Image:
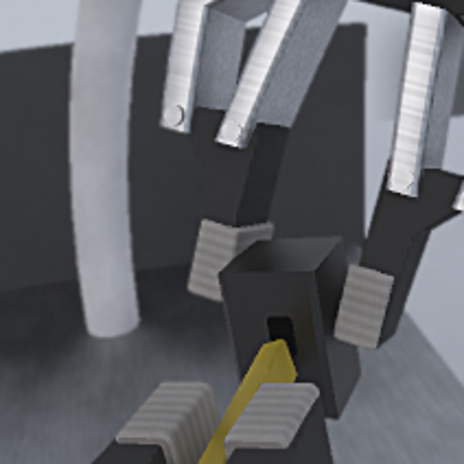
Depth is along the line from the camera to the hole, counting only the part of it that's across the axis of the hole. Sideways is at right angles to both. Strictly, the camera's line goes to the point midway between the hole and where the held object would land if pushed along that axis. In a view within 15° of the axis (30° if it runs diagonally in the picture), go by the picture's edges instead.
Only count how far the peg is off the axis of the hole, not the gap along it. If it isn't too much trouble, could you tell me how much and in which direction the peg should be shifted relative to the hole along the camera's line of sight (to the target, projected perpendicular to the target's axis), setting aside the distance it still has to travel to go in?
3 mm toward the camera
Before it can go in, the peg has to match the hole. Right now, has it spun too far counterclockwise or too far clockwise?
counterclockwise
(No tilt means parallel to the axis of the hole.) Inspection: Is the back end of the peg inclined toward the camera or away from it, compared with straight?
The back end is inclined 12° toward the camera.
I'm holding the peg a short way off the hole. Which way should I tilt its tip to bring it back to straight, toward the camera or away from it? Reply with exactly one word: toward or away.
toward
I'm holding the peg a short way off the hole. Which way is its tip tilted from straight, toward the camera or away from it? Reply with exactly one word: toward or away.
away
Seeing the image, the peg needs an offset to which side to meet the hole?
The left
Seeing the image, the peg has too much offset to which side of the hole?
The right
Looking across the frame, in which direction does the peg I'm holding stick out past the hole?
To the right.
